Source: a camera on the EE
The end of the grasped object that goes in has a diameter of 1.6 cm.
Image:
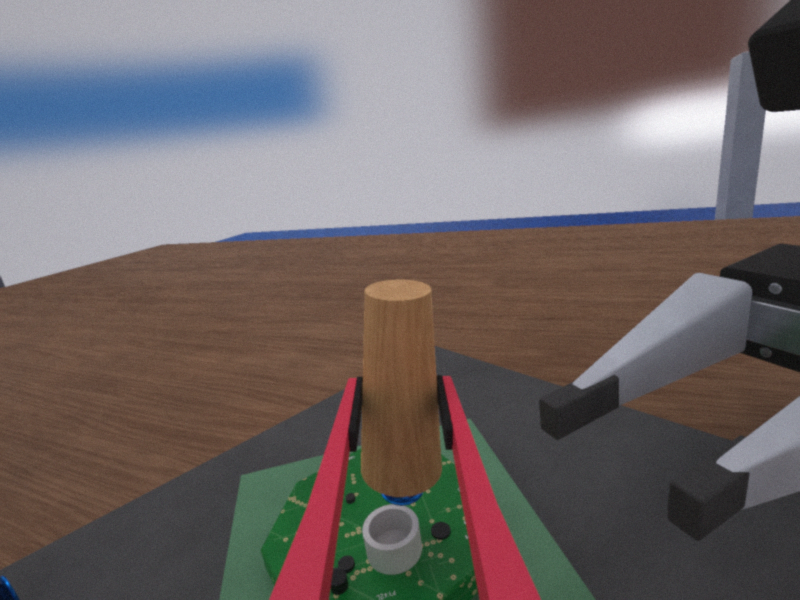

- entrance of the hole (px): (390, 525)
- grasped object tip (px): (401, 490)
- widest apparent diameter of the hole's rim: 45 px
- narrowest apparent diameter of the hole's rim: 35 px
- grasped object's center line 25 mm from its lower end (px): (400, 432)
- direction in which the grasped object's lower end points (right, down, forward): [0.02, 0.94, 0.34]
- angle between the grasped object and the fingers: 90 degrees
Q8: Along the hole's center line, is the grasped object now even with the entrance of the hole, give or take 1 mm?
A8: no
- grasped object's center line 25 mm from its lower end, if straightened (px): (392, 431)
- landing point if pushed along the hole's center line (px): (407, 526)
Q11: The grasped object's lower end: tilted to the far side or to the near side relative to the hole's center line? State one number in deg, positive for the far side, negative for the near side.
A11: 2
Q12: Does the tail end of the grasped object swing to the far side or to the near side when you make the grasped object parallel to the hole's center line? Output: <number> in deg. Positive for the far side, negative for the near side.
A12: 2
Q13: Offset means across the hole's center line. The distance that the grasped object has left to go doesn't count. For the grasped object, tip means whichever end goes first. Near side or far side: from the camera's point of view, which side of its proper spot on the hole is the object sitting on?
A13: Near side
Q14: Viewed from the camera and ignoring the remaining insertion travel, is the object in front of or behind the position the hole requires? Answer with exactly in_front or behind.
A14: in_front
